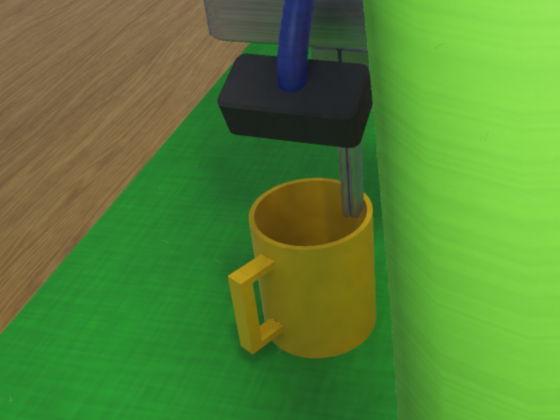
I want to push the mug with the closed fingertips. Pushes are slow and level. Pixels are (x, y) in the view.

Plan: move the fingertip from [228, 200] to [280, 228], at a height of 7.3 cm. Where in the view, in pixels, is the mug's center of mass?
[310, 279]

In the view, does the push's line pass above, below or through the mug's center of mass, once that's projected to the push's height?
Through it

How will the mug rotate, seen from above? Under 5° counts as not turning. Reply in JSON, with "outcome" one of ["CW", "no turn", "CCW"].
{"outcome": "no turn"}
